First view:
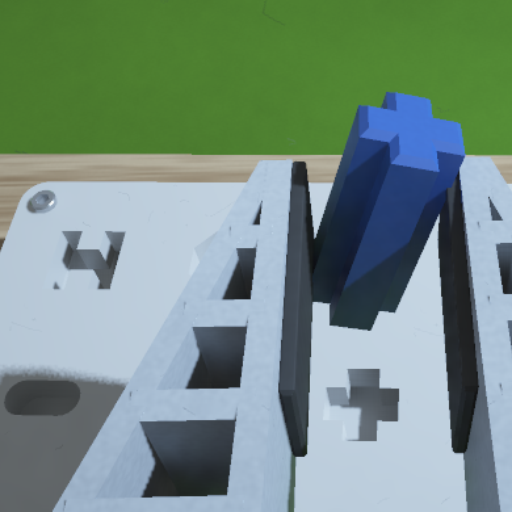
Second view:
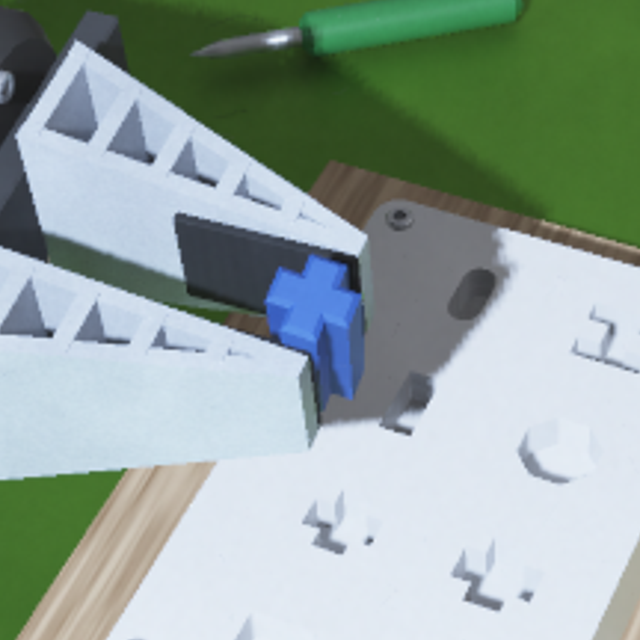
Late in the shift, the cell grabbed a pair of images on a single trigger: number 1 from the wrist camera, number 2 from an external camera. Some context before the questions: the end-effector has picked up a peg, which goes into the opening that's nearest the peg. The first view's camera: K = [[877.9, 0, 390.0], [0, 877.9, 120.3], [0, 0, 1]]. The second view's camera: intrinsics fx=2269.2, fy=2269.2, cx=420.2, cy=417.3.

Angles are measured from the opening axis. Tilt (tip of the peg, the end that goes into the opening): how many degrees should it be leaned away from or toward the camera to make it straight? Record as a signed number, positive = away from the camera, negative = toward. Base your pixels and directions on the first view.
6.1°

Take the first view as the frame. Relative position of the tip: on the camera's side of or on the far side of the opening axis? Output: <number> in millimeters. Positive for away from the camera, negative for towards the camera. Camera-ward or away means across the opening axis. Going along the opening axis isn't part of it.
-1.0

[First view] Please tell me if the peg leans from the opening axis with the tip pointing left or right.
Left

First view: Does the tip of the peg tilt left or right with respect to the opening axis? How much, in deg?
19.6 degrees left

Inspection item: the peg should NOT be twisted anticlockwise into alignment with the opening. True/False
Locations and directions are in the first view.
True

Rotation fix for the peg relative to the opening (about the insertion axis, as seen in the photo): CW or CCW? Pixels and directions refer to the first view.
CW

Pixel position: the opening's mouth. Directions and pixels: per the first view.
[361, 403]

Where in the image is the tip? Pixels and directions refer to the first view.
[348, 294]

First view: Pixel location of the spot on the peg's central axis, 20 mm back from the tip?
[387, 192]

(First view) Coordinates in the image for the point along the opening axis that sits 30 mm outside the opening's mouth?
[346, 319]

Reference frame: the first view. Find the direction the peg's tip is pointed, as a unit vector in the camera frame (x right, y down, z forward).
[-0.27, 0.74, 0.62]

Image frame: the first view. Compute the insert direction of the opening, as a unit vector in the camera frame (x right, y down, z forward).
[0.05, 0.65, 0.76]

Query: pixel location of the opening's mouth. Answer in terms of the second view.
[342, 521]

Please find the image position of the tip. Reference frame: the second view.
[321, 373]

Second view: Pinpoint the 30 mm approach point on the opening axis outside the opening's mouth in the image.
[332, 406]

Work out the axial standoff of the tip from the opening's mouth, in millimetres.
38.8

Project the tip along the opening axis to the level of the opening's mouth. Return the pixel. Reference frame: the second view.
[335, 525]

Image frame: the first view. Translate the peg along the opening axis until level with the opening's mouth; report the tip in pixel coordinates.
[367, 408]

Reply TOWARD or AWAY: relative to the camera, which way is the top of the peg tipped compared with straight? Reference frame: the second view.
TOWARD

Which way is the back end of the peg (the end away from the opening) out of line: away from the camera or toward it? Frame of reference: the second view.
Toward it
